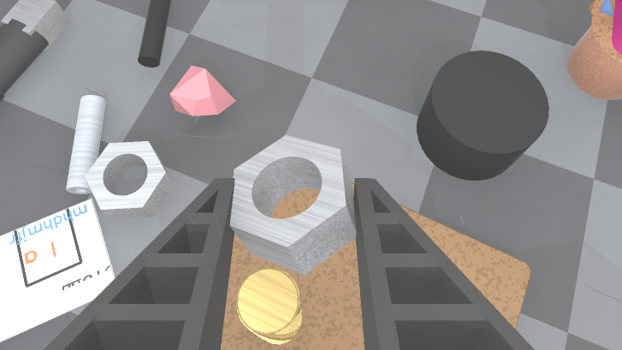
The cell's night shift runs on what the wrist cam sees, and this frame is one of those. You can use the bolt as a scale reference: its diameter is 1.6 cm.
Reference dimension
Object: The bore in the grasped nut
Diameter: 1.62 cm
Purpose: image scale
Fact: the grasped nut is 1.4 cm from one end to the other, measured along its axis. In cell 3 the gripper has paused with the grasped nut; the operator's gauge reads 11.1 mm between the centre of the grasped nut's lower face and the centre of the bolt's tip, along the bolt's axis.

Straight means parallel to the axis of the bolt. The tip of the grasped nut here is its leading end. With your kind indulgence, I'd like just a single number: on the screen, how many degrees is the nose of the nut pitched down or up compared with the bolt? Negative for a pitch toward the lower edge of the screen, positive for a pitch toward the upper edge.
-15°
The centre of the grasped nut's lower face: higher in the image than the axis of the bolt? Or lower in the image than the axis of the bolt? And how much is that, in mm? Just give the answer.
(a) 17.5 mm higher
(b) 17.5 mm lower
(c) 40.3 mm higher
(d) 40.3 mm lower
a
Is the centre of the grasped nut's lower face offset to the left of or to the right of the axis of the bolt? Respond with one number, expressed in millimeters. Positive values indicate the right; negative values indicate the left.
8.5
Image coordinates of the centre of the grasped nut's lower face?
(302, 217)
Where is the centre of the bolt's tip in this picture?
(267, 299)
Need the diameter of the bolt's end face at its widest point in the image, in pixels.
63
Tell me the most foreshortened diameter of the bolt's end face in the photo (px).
59
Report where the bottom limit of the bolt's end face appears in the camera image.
(266, 332)
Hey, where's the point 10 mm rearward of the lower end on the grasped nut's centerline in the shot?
(290, 194)
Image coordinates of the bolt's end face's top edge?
(268, 269)
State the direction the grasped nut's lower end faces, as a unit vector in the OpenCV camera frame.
[0.26, 0.66, 0.71]
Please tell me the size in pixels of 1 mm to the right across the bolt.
4.1
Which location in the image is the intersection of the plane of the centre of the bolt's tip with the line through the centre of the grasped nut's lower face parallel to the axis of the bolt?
(302, 228)
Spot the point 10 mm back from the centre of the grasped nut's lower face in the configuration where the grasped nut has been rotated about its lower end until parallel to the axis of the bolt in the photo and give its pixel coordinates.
(302, 205)
